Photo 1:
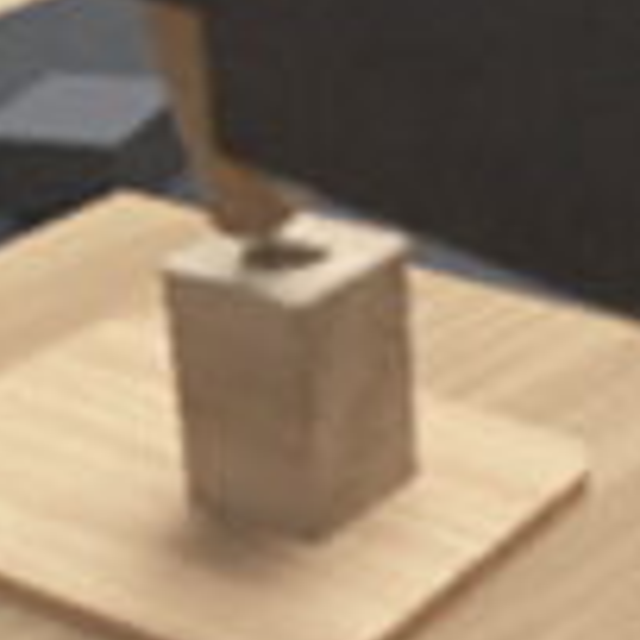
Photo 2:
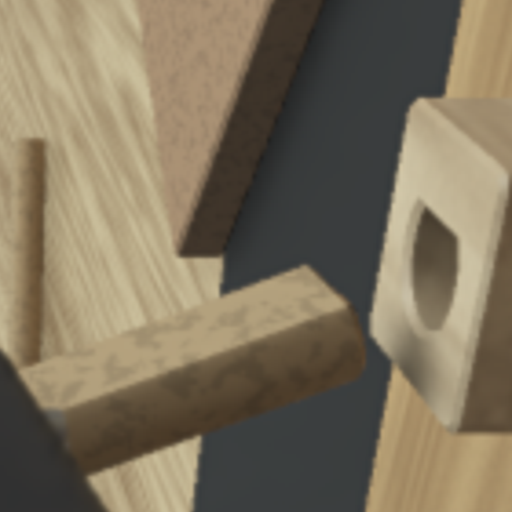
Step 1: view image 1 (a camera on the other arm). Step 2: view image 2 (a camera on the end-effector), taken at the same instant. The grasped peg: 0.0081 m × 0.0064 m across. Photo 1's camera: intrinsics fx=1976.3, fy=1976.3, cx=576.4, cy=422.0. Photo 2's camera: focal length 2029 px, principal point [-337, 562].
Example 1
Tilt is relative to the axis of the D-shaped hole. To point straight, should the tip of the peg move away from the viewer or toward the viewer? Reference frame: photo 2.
away
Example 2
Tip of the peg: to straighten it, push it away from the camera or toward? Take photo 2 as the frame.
Away
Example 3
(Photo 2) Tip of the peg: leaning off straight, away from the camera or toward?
Toward
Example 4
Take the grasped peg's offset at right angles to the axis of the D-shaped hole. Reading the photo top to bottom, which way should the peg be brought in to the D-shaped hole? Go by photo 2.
Toward the top
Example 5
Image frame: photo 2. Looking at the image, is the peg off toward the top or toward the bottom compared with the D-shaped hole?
It's off toward the bottom of the image.
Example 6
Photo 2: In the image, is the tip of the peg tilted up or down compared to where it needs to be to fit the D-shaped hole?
up
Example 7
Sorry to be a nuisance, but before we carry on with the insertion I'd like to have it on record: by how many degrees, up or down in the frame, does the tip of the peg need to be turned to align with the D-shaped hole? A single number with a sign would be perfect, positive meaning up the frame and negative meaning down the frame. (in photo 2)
-21°
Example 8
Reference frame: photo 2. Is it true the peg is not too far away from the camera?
No
